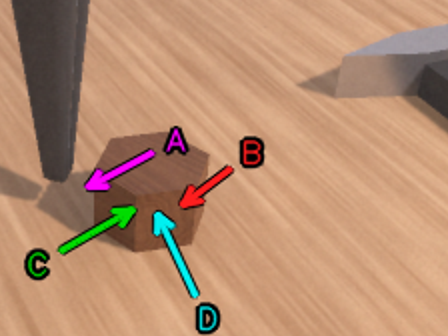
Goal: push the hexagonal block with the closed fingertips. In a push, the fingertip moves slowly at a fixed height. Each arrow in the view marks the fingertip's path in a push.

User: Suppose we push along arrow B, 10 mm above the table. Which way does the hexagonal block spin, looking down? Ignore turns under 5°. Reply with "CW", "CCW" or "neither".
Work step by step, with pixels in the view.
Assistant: The push goes from [229, 169] to [183, 204].
In the view, it goes mostly left.
The center of mass is at [150, 190]. Projected to the push's height, it's at [150, 198].
The push's line passes below the center of mass.
Pushing left, below the center of mass, turns it clockwise.
Answer: CW
